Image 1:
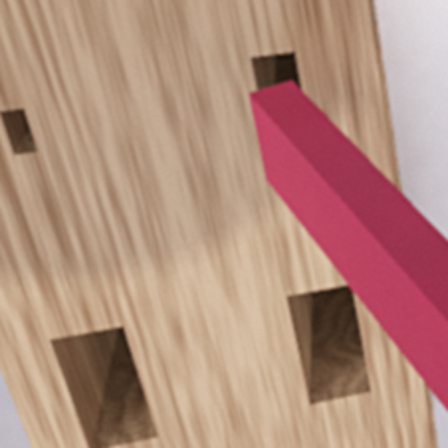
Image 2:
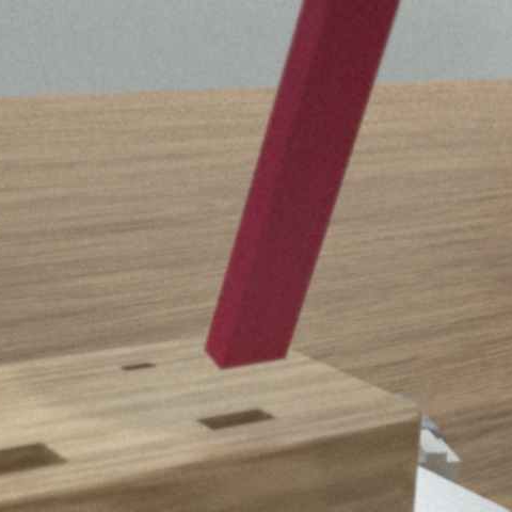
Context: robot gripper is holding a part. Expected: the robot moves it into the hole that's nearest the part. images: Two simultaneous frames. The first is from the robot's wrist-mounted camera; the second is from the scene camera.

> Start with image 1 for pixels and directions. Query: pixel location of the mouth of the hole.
(281, 97)
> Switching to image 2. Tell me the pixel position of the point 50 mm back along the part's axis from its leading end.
(326, 85)
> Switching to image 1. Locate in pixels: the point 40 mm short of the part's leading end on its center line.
(419, 291)
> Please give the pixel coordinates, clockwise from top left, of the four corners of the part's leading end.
(254, 94), (284, 85), (297, 159), (269, 169)
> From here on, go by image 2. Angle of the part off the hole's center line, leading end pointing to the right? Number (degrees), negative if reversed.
-11
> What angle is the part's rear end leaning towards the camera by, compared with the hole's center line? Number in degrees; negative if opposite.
19
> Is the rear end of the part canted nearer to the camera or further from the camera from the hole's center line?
nearer
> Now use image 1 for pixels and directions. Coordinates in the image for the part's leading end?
(276, 127)
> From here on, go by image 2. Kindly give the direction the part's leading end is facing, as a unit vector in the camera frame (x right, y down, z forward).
[-0.24, 0.83, 0.51]
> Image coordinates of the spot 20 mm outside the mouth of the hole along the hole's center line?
(242, 301)
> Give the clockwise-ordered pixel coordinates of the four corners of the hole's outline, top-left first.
(194, 419), (258, 408), (278, 418), (213, 430)
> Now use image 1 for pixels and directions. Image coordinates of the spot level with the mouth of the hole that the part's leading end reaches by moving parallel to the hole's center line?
(280, 92)
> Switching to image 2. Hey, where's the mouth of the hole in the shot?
(236, 419)
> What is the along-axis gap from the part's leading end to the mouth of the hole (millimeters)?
10 mm
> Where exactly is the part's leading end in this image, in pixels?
(243, 358)
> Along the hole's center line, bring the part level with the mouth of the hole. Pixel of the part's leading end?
(240, 418)
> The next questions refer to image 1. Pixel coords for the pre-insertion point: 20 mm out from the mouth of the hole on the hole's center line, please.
(274, 172)
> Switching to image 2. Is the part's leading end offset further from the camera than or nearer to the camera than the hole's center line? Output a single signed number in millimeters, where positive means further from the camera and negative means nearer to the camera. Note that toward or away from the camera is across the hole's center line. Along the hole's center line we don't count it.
0
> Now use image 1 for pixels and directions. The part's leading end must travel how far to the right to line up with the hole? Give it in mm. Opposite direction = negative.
0
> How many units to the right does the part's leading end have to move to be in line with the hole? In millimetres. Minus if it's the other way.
0
